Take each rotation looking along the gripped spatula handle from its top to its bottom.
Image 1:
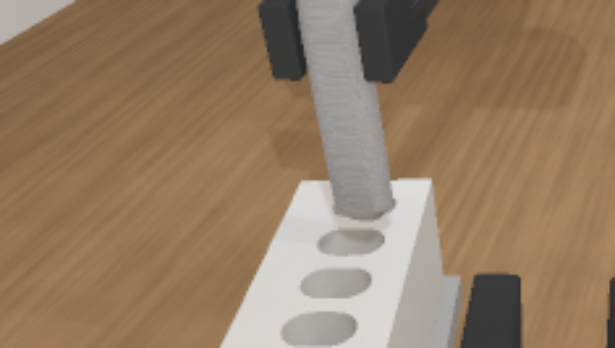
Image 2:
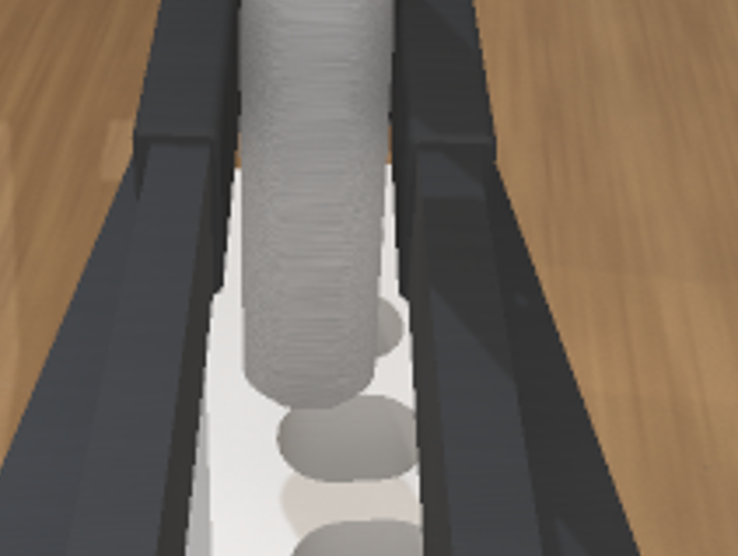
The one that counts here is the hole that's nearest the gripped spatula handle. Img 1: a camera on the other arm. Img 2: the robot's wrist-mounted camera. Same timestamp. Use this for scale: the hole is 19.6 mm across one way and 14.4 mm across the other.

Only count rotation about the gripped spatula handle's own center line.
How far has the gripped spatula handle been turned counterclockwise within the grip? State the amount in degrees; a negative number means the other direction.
0
